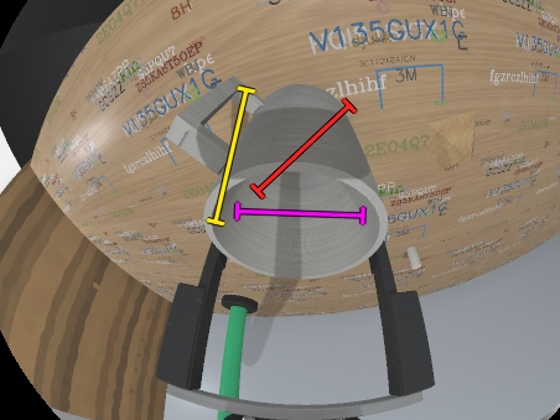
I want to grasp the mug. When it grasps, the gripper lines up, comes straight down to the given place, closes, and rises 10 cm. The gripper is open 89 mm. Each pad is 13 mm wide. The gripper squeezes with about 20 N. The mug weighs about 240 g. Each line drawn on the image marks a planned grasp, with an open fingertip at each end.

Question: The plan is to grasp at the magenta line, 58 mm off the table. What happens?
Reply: A finger catches its edge, and pushes it aside.
